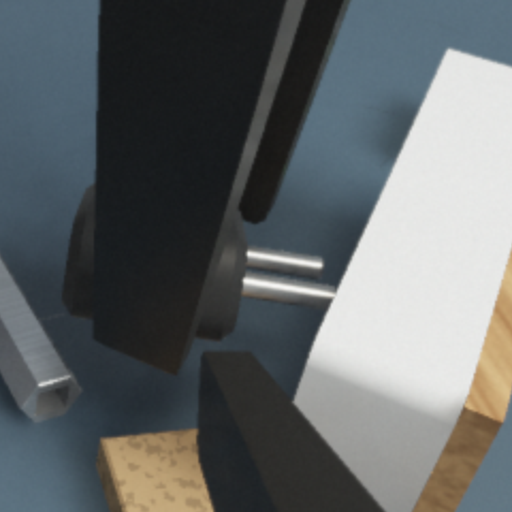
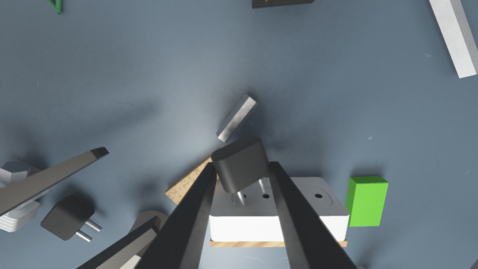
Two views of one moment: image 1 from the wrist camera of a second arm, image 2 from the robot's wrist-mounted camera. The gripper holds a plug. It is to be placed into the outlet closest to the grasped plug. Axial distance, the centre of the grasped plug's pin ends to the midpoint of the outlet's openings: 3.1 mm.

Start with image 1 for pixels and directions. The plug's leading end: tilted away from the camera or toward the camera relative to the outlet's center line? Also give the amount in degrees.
Away, 13 degrees

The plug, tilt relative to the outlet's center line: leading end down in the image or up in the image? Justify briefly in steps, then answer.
Leading end at [328, 283]
30 mm back along its center line: [160, 256]
If it were straight, that would be at [172, 223]
The difference has a component of 34.2 px down in the image
At about 5.38 px/mm, that's 34.2 / 5.38 = 6.4 mm
Its tail end leans asin(6.4 / 30) = 12° that way, so its leading end points up in the image
So: Up

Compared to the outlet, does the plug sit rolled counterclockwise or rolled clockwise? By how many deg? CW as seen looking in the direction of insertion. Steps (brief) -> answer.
Across its leading end, its midline runs from [326, 294] to [330, 272]
Matched to the outlet, that would run from [325, 291] to [330, 275]
So it's rolled about 27° counterclockwise
So: Counterclockwise, 27 degrees

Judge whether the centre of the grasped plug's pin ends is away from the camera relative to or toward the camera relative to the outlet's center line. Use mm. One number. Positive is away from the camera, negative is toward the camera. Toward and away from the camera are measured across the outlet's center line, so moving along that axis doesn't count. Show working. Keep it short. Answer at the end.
Image 1: leading end at [328, 283], outlet at [337, 313]
Image 2: leading end at [254, 197], outlet at [254, 196]
Let g be the gap along the axis, d the offset away from image 1's camera, and s the offset downward in image 1
s ≈ -4.4 mm
In image 1 it looks 3.3 mm out along the axis: 1.0 g - 0.04 d = 3.3
In image 2 it looks 0.0 mm across the axis (right is positive): 0.7 d - 0.72 s = 0.0
Solving: g = 3.1 mm, d = -4.5 mm
So: -4.5

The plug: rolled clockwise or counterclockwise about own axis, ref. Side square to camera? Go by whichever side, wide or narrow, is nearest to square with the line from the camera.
Clockwise

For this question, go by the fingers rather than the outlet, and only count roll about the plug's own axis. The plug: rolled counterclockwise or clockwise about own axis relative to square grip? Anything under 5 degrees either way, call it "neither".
Counterclockwise

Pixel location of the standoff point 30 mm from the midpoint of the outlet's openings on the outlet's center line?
[183, 253]

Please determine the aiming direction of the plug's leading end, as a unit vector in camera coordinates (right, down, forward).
[0.98, 0.15, -0.14]

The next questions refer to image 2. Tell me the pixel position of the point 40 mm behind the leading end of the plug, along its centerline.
[237, 152]

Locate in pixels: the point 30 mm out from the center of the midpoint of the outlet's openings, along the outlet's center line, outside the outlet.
[254, 162]

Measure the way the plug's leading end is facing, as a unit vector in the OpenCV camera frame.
[0.32, 0.91, 0.27]

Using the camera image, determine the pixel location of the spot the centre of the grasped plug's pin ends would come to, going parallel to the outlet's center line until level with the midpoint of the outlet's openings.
[254, 201]

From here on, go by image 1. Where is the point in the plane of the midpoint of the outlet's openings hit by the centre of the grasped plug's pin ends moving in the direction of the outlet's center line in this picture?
[345, 290]

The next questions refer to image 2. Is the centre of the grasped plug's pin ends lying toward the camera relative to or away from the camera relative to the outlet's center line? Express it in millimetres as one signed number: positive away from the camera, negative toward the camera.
-6.3
